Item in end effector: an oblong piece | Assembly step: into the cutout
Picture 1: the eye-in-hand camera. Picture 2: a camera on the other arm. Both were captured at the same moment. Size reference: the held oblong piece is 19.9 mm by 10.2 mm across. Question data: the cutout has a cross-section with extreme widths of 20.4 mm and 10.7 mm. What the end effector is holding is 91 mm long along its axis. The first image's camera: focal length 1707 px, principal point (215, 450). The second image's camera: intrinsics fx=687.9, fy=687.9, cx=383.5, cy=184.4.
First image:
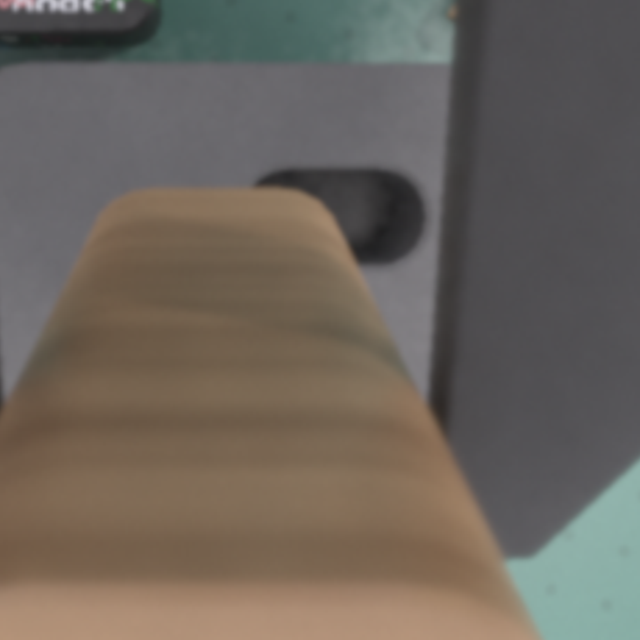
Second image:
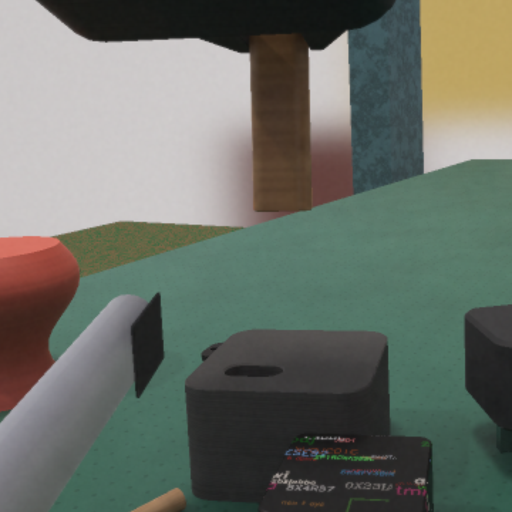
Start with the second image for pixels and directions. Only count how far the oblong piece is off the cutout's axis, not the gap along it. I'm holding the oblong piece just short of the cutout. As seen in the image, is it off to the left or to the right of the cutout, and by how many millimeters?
To the right, 12 mm

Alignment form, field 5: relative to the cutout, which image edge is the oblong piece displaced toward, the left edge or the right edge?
Right edge
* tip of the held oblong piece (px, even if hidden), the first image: (215, 252)
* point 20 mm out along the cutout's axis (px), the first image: (347, 226)
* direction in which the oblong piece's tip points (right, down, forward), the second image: [0.02, 1.00, 0.02]
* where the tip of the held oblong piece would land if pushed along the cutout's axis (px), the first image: (216, 222)

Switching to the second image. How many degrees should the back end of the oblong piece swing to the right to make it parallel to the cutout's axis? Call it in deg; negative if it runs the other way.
-1

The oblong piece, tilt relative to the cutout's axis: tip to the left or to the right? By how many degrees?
1 degree left

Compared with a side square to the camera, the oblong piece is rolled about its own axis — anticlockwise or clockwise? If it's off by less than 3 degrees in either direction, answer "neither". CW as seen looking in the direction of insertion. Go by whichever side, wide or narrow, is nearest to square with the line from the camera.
clockwise
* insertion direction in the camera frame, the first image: [0.00, -0.18, 0.98]

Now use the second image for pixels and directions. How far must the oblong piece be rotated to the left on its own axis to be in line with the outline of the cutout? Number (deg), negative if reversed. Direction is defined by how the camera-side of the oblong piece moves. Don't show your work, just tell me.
0

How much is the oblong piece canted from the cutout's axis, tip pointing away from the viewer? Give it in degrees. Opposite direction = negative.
-5

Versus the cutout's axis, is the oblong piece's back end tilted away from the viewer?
yes
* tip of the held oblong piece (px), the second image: (282, 210)
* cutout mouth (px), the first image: (333, 218)

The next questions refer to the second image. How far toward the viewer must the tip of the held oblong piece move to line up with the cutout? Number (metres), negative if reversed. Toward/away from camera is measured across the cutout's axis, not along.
-0.004
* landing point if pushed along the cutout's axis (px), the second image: (290, 370)
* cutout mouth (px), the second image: (253, 369)
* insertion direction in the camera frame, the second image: [0.03, 0.99, 0.12]
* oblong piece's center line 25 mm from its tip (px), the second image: (281, 136)
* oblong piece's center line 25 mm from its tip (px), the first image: (215, 312)

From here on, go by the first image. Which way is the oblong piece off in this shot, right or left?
It's off to the left.

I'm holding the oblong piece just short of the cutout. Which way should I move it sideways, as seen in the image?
Right.
